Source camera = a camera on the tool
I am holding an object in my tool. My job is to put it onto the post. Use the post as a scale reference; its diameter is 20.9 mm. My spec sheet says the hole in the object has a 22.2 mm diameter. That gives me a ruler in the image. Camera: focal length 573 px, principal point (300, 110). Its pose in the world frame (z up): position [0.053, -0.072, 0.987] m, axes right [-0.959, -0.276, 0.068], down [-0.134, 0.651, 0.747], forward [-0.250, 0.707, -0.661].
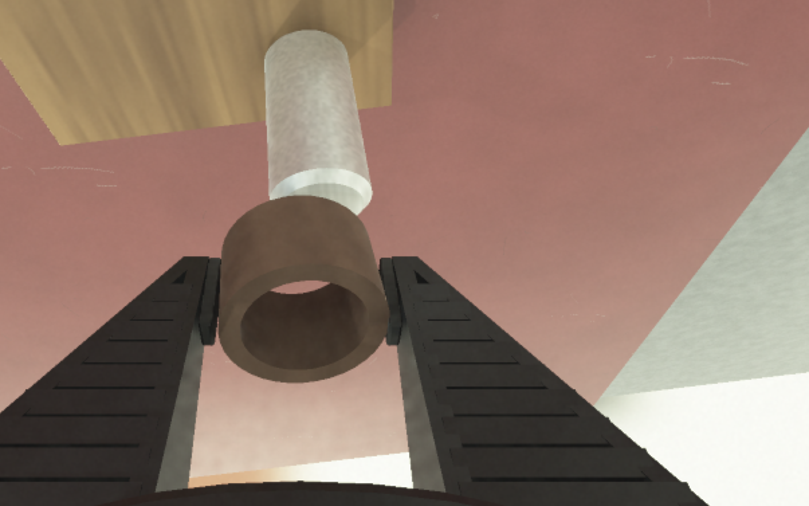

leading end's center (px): (296, 253)
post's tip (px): (321, 206)
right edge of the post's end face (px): (363, 203)
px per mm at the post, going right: 5.0
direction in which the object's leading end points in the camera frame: [-0.09, -0.49, 0.87]
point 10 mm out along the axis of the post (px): (326, 252)
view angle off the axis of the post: 58.3°
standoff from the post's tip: 7.1 mm
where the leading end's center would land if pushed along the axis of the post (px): (294, 222)
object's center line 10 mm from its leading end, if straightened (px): (299, 302)

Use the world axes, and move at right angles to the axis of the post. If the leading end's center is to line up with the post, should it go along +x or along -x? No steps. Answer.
-x

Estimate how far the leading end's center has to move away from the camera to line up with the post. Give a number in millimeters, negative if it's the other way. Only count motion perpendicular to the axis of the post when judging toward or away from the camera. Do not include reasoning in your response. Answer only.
-5.1

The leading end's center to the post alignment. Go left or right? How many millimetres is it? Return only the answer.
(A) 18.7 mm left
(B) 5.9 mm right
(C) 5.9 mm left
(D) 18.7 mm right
B

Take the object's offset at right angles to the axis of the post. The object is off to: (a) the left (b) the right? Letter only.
a

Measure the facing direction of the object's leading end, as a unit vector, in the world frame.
[-0.07, 0.32, -0.95]

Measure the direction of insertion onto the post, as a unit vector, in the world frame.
[0.00, 0.00, -1.00]

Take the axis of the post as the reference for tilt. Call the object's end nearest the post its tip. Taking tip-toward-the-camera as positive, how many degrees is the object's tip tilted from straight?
-18.9 degrees

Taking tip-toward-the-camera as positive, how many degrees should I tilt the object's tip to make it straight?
18.9 degrees
